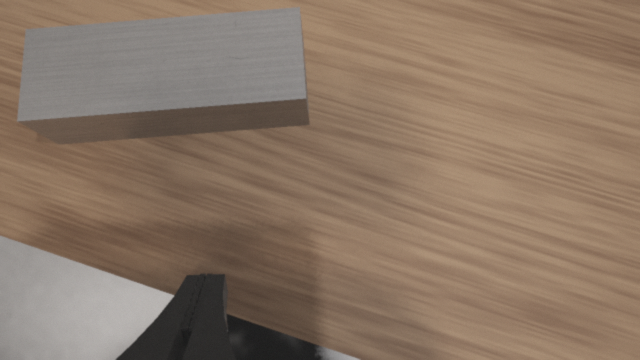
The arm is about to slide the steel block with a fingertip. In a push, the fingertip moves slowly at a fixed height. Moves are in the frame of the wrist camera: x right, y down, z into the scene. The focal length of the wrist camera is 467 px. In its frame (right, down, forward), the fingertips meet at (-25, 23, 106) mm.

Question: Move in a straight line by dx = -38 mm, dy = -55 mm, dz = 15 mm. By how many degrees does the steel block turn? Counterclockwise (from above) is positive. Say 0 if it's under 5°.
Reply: -28

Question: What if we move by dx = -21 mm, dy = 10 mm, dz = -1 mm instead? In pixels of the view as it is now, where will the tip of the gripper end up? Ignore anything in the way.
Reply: (112, 327)

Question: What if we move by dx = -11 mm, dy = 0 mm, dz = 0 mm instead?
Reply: (161, 281)

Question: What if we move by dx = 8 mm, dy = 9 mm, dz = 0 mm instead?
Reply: (242, 320)

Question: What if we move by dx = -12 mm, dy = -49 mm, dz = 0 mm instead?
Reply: (154, 68)
